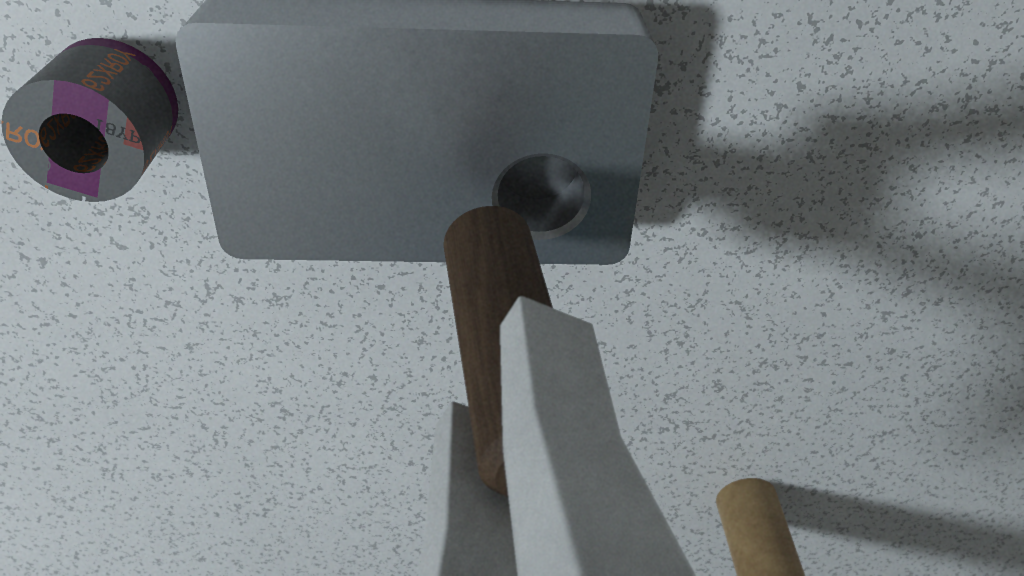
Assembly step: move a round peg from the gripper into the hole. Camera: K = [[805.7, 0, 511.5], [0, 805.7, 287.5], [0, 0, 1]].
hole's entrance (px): (541, 198)
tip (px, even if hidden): (486, 236)
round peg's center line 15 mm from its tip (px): (498, 288)
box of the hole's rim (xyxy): [498, 159, 585, 234]
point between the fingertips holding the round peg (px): (510, 378)
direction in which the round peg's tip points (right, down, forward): [-0.16, -0.64, 0.75]

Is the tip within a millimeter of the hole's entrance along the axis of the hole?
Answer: no
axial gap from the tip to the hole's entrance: 14 mm
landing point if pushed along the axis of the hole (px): (486, 197)

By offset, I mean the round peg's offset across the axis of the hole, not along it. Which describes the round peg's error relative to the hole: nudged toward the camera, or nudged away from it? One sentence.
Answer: It's nudged toward the camera.

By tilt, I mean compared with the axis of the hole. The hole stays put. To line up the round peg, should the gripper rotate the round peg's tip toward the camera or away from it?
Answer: Rotate the tip 4° away from the camera.

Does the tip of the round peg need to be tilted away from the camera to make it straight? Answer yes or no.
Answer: yes
